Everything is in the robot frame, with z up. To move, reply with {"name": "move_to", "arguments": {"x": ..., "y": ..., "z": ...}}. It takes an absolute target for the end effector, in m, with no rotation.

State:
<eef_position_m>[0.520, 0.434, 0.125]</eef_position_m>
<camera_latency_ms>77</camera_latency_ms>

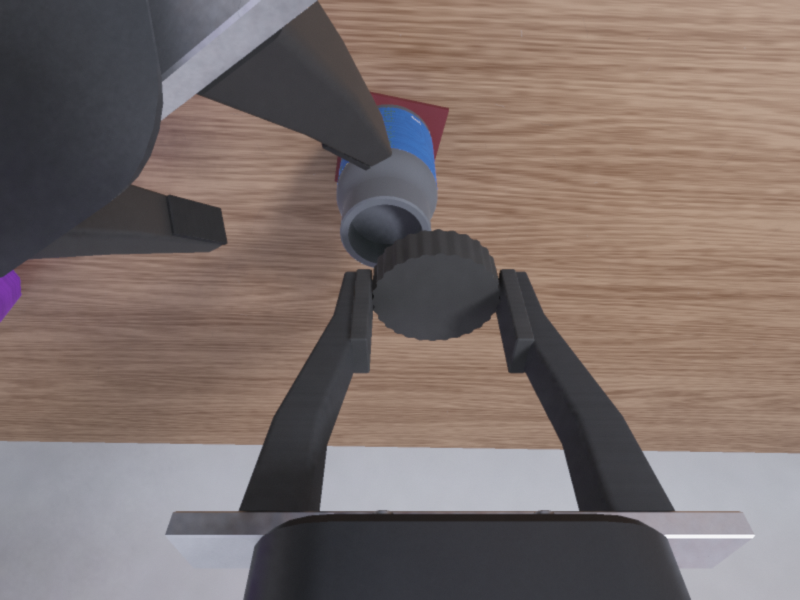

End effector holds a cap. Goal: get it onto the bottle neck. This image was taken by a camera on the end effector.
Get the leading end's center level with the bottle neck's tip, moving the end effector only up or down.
{"name": "move_to", "arguments": {"x": 0.520, "y": 0.434, "z": 0.089}}
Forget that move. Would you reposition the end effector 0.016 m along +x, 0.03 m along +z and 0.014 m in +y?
{"name": "move_to", "arguments": {"x": 0.536, "y": 0.448, "z": 0.155}}
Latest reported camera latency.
77 ms
